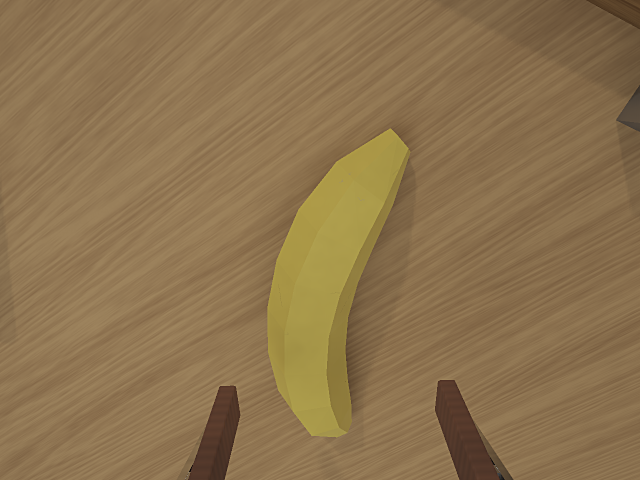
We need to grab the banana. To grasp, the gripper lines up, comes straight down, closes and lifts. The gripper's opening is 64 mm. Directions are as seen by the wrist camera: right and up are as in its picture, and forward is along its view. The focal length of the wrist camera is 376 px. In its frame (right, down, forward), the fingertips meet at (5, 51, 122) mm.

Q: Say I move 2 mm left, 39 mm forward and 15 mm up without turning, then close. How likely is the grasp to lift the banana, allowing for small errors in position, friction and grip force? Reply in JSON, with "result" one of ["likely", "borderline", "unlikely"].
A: {"result": "likely"}

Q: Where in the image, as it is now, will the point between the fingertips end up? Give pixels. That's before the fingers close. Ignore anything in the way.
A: (327, 323)

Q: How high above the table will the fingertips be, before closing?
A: 6 mm

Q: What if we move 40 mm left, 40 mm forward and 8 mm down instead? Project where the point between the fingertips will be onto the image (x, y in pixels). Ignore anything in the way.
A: (239, 376)

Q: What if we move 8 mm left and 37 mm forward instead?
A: (313, 361)
